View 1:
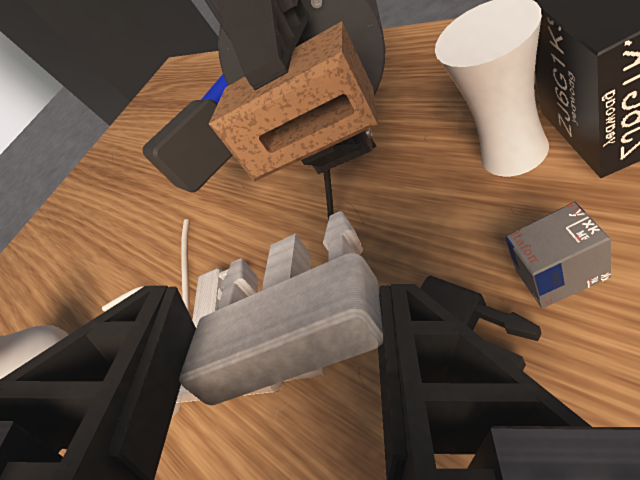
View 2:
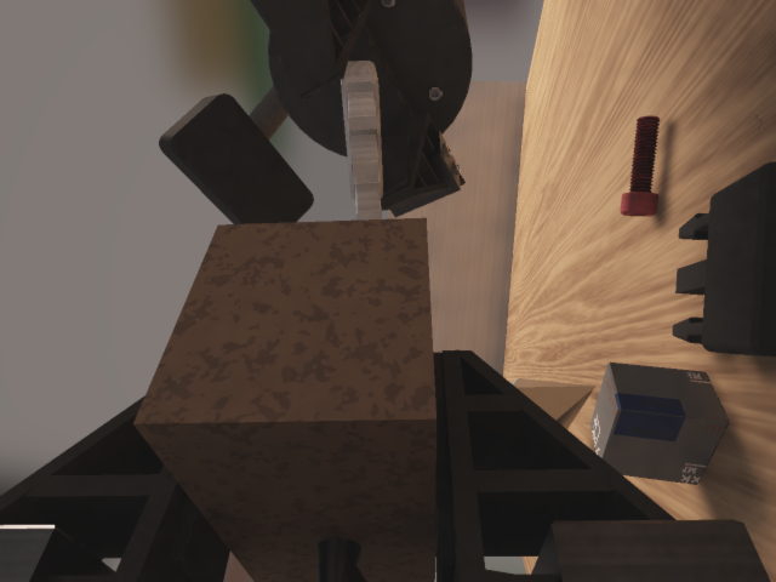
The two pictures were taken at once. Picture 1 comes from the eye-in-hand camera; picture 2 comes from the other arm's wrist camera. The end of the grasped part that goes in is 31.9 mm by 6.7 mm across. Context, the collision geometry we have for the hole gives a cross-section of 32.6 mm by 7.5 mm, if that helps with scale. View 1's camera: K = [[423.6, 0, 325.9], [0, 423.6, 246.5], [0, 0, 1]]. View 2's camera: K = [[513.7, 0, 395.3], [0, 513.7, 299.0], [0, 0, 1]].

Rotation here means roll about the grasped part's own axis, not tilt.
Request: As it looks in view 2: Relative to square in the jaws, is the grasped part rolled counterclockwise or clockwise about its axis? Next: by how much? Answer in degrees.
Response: 28° clockwise
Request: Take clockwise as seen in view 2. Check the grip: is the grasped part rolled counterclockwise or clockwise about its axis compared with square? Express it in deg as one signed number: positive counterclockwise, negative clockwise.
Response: -28
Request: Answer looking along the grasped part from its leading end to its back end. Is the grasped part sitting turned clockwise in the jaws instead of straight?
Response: yes
